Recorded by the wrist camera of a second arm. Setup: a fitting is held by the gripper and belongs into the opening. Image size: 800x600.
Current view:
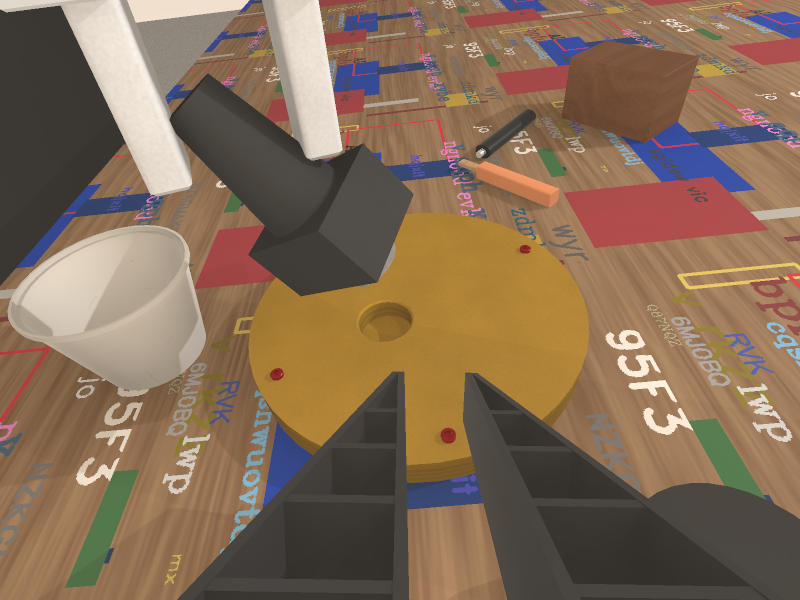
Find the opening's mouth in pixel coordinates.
(384, 319)
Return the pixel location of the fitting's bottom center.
(373, 263)
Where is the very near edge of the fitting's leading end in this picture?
(375, 281)
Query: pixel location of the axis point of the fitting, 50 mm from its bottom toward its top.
(246, 150)
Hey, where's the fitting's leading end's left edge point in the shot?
(352, 279)
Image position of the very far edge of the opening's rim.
(381, 301)
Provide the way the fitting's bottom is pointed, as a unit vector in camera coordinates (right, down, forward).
[0.62, 0.54, 0.57]
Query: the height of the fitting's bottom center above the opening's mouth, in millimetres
34 mm
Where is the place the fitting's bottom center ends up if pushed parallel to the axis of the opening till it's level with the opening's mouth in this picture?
(386, 333)
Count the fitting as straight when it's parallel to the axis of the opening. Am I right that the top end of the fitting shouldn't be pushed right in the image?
No
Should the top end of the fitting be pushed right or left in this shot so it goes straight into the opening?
Right.
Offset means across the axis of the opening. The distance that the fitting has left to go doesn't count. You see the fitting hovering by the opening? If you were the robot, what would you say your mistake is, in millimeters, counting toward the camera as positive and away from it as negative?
+7 mm
